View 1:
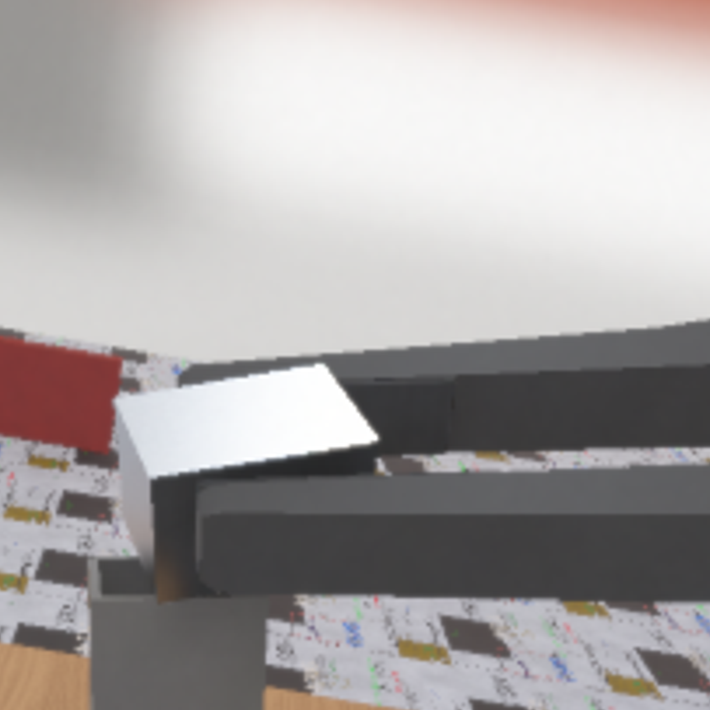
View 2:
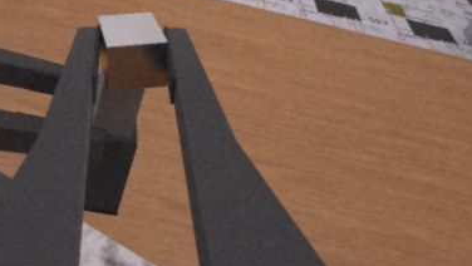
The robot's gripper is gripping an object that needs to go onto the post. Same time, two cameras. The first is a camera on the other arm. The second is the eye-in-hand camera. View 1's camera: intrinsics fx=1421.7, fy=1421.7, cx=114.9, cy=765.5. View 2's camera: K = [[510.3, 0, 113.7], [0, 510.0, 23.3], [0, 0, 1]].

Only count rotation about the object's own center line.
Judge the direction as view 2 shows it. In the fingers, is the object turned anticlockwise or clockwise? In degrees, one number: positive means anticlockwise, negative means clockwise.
9
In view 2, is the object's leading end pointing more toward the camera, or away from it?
away
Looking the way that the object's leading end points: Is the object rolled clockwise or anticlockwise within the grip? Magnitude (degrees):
9 deg anticlockwise
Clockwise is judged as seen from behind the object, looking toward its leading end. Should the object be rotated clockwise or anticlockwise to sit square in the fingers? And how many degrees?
9 deg clockwise
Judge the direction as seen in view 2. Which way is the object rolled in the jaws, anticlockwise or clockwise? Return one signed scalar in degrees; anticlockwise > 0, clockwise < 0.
9
